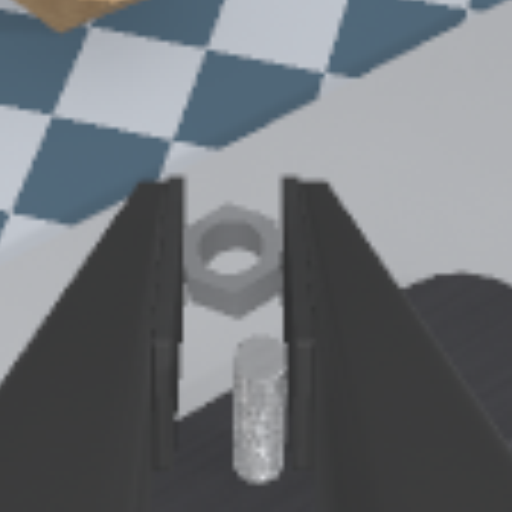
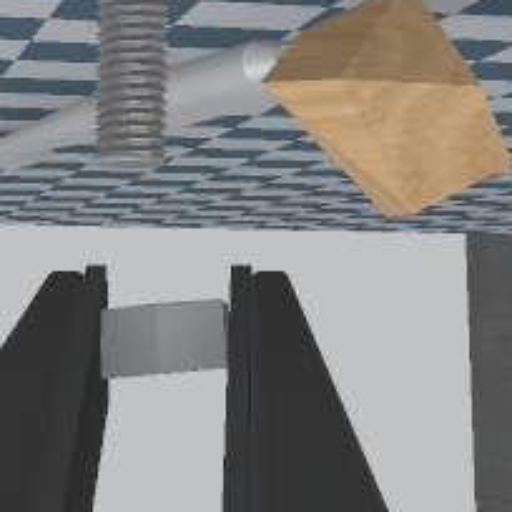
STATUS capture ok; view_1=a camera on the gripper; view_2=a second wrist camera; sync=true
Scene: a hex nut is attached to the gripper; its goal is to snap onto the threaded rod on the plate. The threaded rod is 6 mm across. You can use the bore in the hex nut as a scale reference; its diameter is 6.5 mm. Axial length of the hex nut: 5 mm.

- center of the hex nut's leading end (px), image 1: [235, 275]
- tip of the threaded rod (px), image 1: [261, 357]
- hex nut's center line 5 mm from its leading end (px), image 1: [231, 247]
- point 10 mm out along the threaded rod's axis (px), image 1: [262, 306]
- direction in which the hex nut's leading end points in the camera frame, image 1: [0.09, 0.59, 0.81]
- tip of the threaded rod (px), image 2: [129, 164]
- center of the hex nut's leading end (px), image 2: [164, 305]
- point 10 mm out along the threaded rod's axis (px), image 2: [126, 296]
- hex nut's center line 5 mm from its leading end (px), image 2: [168, 371]
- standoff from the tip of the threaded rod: 10.5 mm
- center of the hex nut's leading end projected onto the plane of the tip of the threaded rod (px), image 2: [166, 169]
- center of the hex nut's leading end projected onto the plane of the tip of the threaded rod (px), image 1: [235, 331]

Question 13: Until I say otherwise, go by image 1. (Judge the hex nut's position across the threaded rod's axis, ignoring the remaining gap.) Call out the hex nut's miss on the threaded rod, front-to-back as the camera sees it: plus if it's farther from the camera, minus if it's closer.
+3.3 mm

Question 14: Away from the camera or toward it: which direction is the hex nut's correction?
Toward the camera.

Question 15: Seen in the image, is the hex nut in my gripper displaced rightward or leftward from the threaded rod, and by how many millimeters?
Leftward, 2.8 mm

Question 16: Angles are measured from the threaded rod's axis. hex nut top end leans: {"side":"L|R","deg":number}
{"side":"L","deg":5}

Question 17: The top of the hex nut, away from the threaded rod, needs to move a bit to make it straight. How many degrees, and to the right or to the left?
5° to the right

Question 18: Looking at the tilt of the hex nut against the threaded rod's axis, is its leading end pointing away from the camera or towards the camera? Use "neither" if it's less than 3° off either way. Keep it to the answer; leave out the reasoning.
neither
